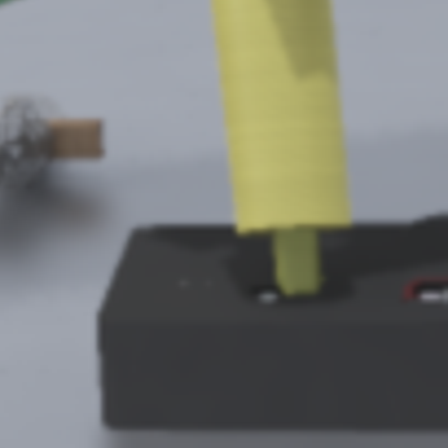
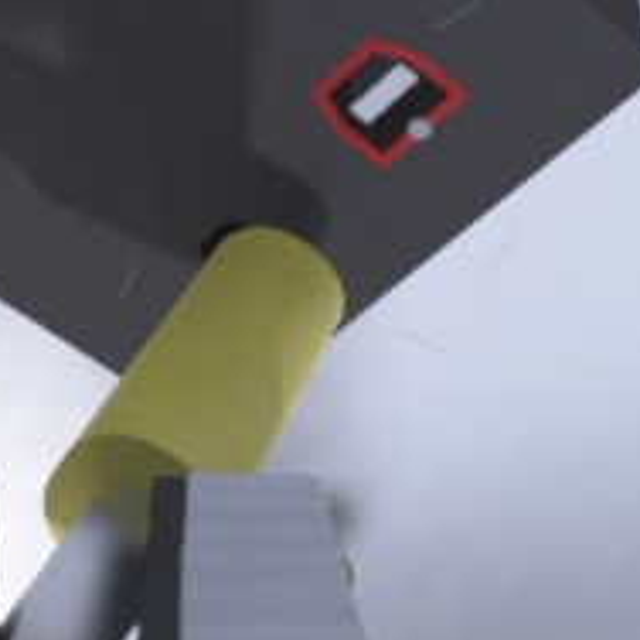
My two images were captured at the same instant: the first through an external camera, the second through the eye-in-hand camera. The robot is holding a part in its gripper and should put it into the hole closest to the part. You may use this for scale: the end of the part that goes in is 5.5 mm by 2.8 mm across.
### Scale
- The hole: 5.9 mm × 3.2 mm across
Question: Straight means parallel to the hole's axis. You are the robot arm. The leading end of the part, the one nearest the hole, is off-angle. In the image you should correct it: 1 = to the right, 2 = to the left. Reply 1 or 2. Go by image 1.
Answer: 2
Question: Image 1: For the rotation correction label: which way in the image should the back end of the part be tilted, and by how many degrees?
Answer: Right, 2°
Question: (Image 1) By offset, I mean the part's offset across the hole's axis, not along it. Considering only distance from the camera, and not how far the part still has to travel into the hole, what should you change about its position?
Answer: Move it farther from the camera
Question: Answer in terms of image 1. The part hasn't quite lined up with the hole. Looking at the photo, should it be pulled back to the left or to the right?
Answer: It should be pulled back to the left.
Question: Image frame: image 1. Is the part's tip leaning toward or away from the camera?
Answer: It's leaning toward the camera.
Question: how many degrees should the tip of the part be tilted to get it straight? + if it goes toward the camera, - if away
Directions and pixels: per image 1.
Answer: -17°
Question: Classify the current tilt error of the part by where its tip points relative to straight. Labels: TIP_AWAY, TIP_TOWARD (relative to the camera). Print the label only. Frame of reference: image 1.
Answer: TIP_TOWARD
